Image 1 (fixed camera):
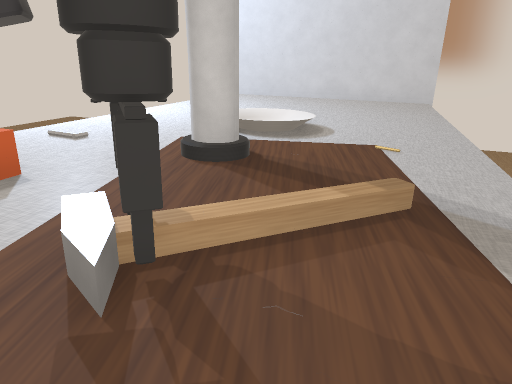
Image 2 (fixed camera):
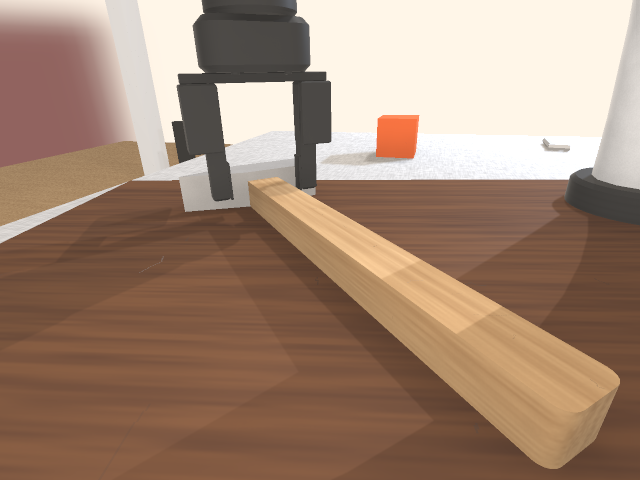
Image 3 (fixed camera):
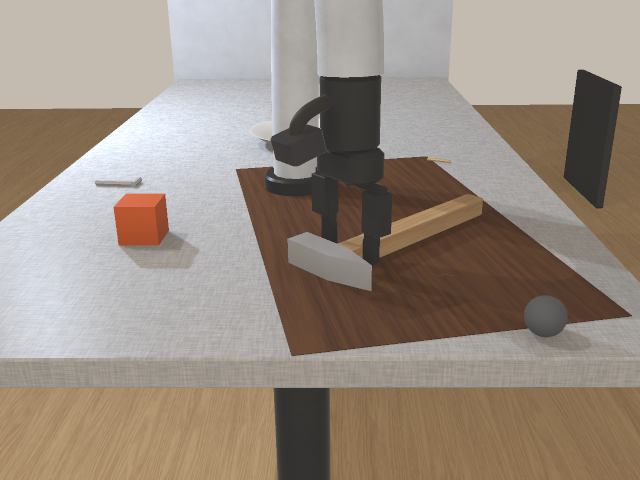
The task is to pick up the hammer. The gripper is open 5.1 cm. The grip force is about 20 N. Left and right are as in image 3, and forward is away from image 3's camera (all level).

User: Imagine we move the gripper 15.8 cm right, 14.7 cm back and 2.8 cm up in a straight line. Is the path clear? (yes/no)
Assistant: no
